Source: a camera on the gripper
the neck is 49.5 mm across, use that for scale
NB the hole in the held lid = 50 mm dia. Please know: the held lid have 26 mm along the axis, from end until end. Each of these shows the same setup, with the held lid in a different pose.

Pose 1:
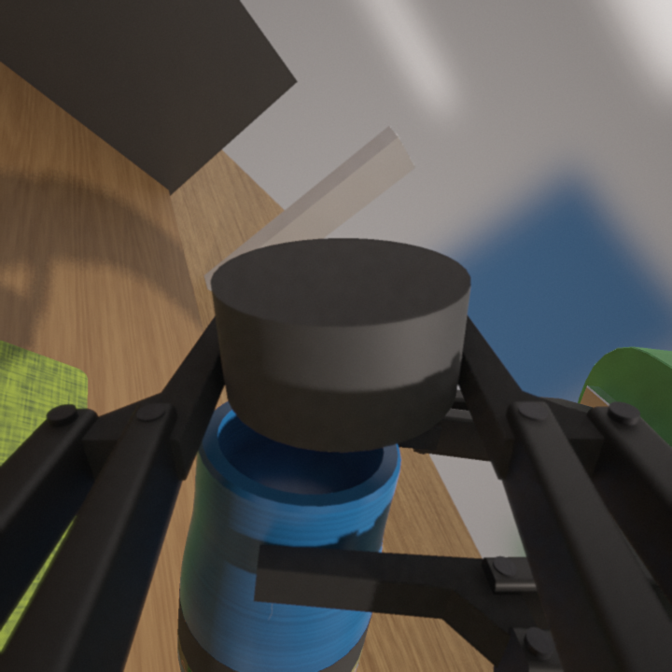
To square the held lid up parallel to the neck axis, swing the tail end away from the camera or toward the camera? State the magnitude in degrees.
6° away
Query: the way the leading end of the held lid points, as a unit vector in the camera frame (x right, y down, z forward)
[0.01, 0.89, 0.46]
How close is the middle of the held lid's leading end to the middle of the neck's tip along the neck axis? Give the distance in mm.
17 mm

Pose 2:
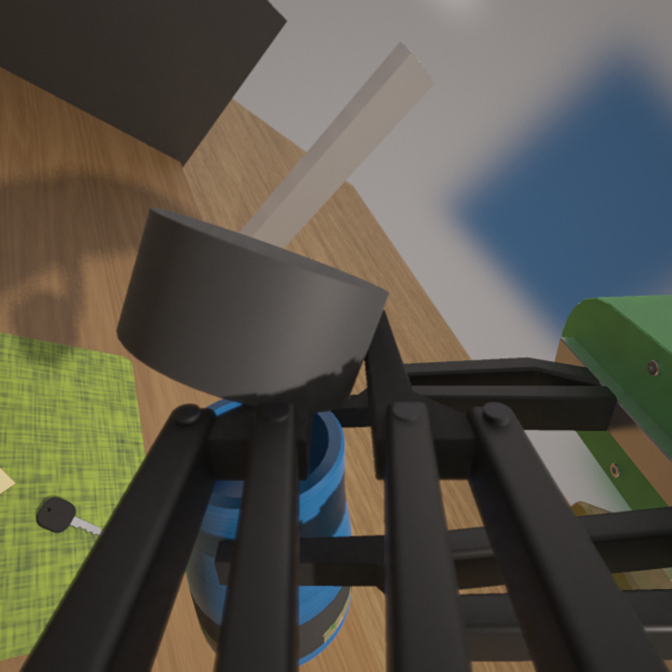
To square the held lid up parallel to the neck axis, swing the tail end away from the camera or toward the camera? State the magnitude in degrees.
13° toward
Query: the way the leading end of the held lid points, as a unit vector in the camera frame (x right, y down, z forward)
[-0.34, 0.92, 0.18]
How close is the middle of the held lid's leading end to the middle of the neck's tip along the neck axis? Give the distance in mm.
32 mm

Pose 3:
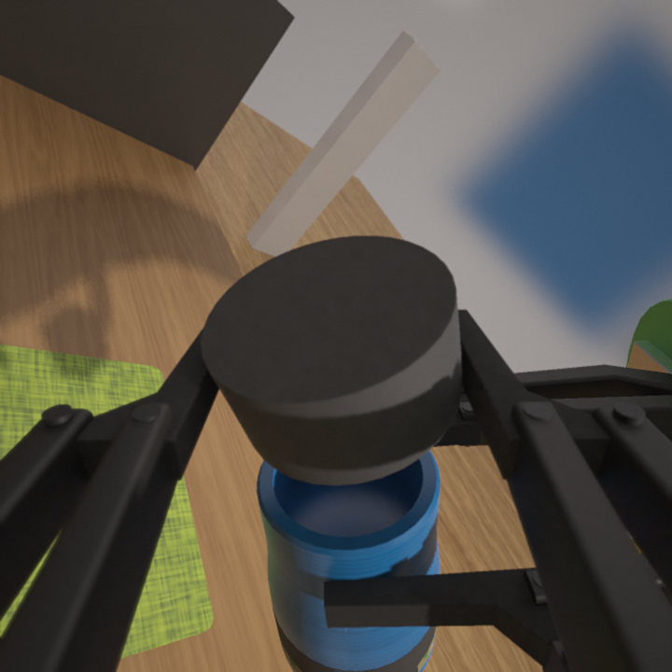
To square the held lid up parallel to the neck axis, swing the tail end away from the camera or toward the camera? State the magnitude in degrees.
10° away
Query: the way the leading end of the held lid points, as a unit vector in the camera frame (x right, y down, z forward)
[0.22, 0.74, 0.64]
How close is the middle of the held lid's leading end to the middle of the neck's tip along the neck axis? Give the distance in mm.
27 mm

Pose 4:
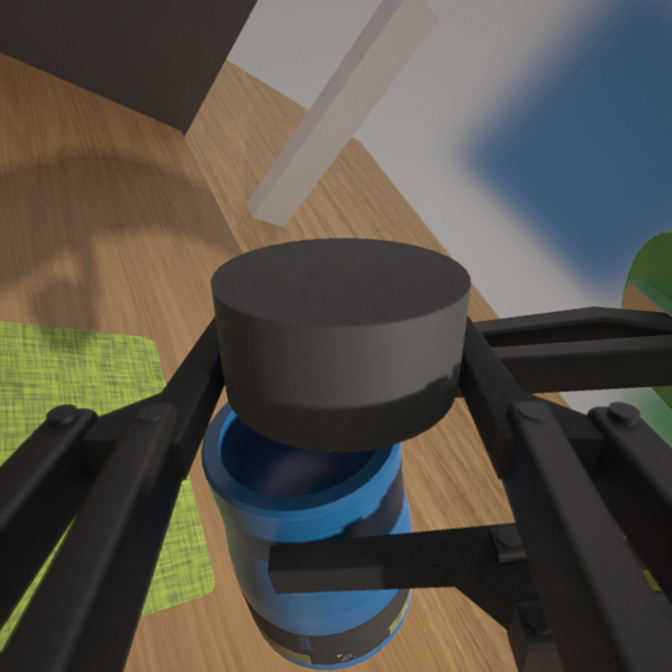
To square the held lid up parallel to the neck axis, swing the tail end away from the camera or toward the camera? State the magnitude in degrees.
6° toward
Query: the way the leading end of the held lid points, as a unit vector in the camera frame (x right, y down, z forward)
[0.01, 0.89, 0.46]
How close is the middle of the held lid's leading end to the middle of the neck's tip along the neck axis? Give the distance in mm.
12 mm

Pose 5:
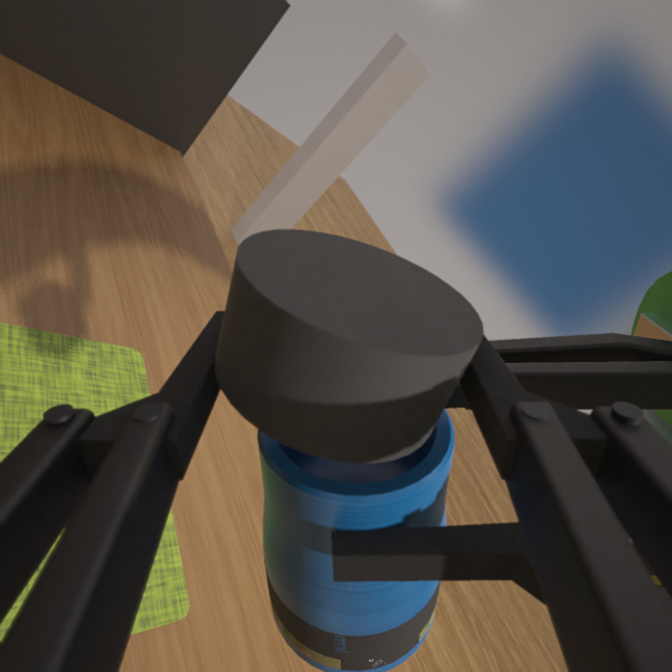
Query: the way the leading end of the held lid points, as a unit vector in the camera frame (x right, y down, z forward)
[-0.29, 0.83, 0.48]
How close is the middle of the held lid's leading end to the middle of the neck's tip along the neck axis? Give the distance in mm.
13 mm

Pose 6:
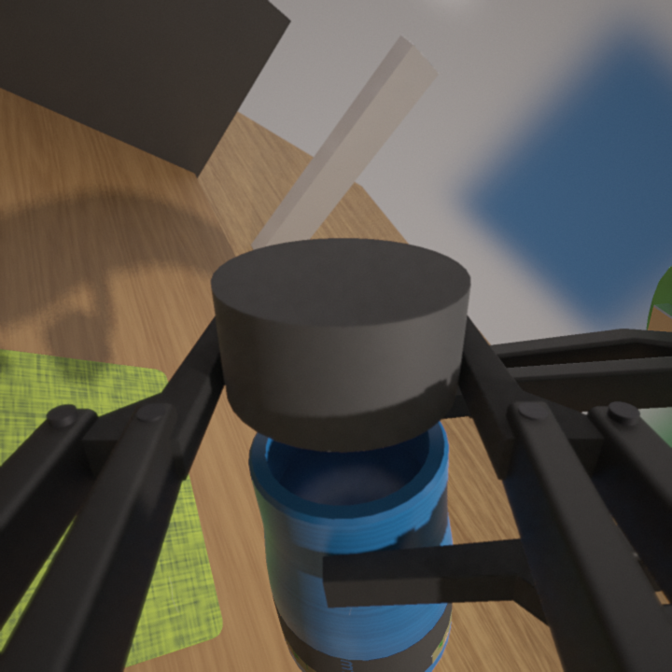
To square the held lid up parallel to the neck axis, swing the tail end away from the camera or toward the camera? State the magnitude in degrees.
2° toward
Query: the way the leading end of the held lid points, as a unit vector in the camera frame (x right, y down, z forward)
[0.01, 0.89, 0.46]
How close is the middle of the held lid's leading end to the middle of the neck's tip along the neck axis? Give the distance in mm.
17 mm

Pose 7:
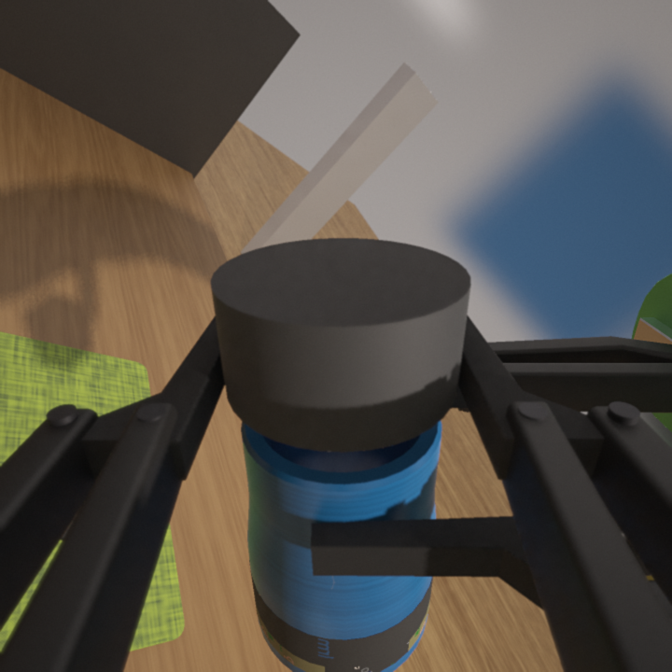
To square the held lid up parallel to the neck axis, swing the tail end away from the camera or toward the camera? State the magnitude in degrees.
0°
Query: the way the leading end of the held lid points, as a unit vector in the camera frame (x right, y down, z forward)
[0.01, 0.89, 0.46]
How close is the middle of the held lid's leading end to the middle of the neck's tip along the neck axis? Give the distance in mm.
11 mm
